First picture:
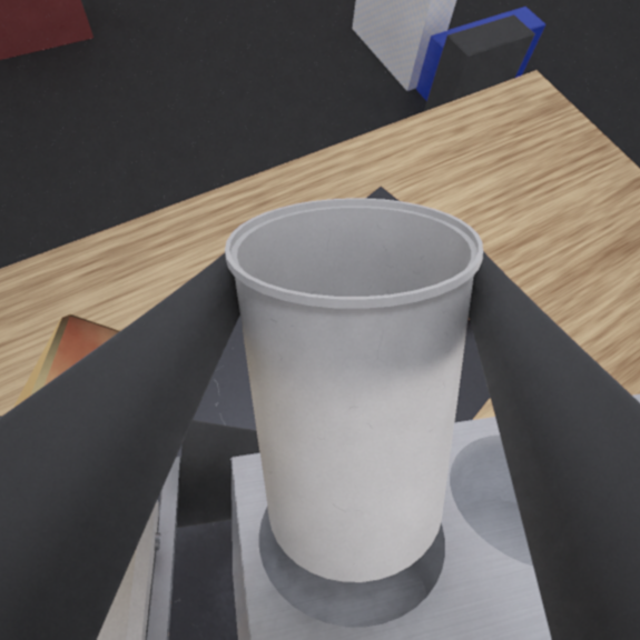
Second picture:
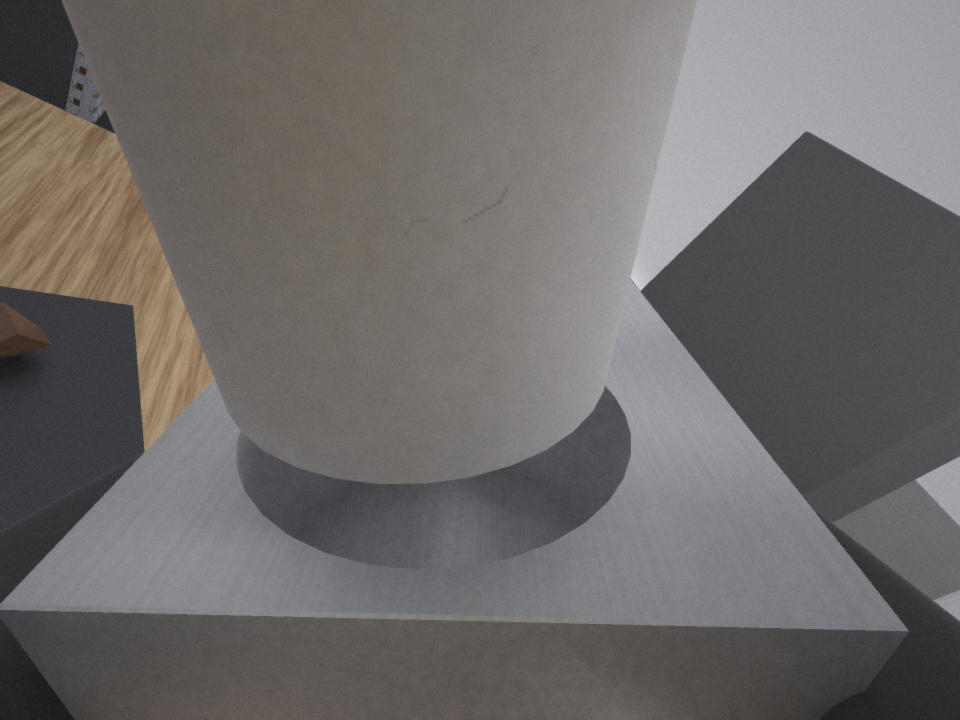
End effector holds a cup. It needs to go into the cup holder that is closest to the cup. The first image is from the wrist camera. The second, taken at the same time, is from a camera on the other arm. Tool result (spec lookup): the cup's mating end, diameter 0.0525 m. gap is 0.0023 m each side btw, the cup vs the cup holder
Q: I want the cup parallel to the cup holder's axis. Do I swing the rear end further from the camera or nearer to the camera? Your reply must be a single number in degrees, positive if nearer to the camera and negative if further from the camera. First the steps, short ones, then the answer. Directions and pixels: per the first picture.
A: If it were straight, the cup would be seen about 42° from end-on
It's seen about 42° from end-on
Its rear end leans 42 - 42 = 0°
Final answer: 0
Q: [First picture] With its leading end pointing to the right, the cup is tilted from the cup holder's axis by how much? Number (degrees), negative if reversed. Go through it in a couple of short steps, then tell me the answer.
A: Leading end at (355, 498)
50 mm back along its center line: (355, 362)
If it were straight, that would be at (369, 361)
The difference has a component of 14.4 px to the left
At about 3.71 px/mm, that's 14.4 / 3.71 = 3.9 mm
Its rear end leans asin(3.9 / 50) = 4° that way, so its leading end points to the right
Final answer: 4
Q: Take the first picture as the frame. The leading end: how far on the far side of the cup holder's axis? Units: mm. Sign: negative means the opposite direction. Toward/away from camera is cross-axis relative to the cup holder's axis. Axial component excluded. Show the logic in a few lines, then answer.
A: The first picture: leading end at (355, 498), cup holder at (352, 530)
The second picture: leading end at (421, 345), cup holder at (439, 409)
Let g be the gap along the axis, d the offset away from the first picture's camera, and s the offset to the right in the first picture
s ≈ -0.1 mm
In the first picture it looks 8.7 mm out along the axis: 0.64 g + 0.77 d = 8.7
In the second picture it looks -2.4 mm across the axis (right is positive): -0.9 d + 0.44 s = -2.4
Solving: g = 10.4 mm, d = 2.6 mm
Final answer: 2.6
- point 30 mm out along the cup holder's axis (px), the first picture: (360, 455)
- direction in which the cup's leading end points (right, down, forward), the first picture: [0.00, 0.92, 0.39]
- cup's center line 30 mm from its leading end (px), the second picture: (407, 114)
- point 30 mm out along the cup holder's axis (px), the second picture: (436, 208)
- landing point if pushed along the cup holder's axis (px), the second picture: (424, 406)
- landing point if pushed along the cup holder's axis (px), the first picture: (353, 523)
